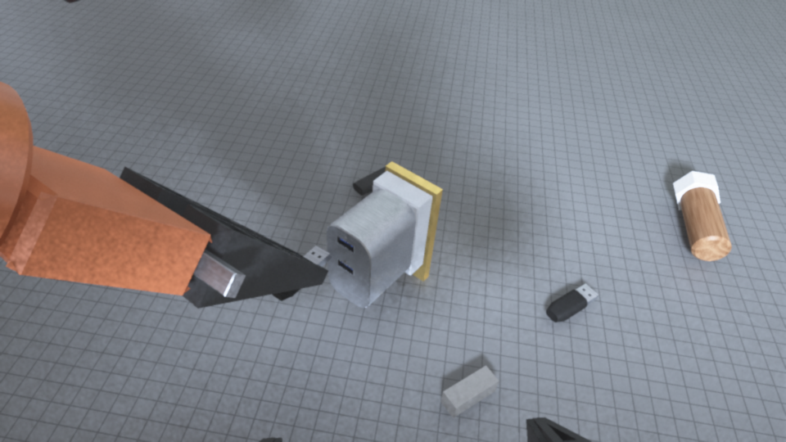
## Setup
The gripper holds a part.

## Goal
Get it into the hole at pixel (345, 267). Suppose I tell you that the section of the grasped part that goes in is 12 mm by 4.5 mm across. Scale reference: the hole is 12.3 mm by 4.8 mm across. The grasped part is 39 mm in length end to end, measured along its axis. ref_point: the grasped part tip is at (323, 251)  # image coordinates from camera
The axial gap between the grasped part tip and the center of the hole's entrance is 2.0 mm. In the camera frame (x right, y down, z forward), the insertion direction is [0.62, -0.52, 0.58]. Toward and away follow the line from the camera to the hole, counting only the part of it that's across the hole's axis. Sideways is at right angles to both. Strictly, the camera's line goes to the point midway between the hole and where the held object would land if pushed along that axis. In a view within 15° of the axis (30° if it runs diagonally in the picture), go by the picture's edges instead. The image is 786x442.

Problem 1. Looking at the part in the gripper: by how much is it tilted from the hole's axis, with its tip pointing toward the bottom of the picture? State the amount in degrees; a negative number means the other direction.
-3
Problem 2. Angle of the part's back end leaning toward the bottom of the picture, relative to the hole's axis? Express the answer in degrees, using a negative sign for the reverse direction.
3
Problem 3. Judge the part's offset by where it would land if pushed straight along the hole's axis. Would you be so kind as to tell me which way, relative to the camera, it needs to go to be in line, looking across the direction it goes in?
Toward the camera
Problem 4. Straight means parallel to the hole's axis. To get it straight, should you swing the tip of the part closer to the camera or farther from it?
farther
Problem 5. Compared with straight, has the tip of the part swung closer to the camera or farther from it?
closer
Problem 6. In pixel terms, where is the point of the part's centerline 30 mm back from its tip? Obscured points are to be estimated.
(287, 284)
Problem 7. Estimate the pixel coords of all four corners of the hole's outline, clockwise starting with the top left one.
(337, 259), (353, 269), (353, 275), (337, 264)
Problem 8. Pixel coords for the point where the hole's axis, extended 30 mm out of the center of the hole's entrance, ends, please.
(309, 298)
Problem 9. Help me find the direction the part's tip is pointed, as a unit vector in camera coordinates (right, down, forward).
[0.62, -0.59, 0.52]
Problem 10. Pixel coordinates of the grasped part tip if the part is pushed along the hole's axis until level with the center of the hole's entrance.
(326, 249)
